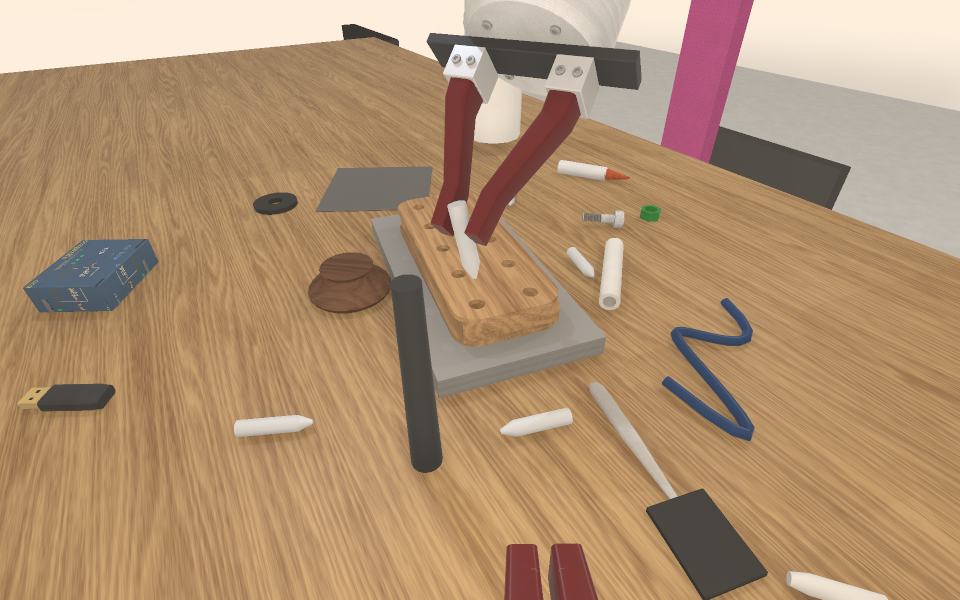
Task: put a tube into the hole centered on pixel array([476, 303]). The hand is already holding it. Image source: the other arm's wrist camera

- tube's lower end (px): (474, 278)
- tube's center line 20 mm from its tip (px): (465, 240)
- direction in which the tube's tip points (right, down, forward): [0.21, 0.86, 0.47]
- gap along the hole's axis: 40 mm
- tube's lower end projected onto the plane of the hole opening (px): (475, 339)
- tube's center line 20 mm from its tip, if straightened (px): (474, 242)
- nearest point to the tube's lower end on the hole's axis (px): (476, 244)

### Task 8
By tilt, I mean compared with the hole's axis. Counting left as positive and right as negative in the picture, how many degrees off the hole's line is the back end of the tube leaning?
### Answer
12°

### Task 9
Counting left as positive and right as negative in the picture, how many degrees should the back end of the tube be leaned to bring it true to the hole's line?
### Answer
-12°

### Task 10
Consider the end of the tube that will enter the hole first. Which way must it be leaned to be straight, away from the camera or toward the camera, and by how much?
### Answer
Away from the camera, 8°

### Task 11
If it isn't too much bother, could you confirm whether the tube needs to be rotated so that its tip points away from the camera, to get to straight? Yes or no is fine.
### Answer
Yes

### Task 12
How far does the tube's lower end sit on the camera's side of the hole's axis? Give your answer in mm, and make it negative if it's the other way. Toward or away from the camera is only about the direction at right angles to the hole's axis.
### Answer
32
